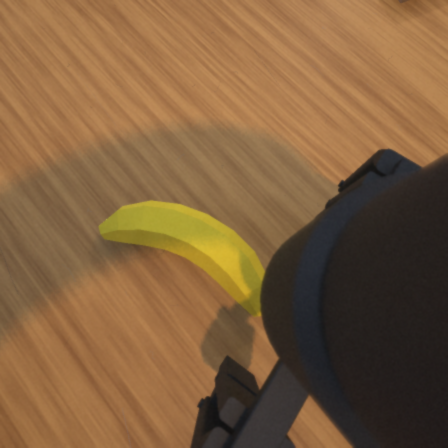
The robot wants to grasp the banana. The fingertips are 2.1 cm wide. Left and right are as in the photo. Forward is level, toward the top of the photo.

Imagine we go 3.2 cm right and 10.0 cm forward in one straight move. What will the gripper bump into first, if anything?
The banana
